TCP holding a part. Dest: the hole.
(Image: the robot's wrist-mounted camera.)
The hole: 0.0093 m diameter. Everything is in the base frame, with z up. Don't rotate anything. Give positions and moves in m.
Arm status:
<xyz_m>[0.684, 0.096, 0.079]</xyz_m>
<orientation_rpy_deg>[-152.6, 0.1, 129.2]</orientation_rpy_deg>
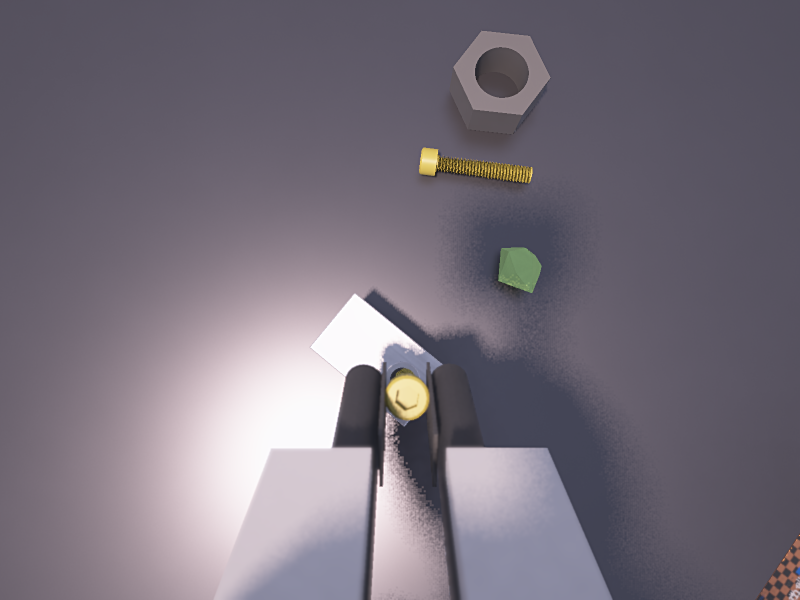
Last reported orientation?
[-152.6, 0.1, 129.2]
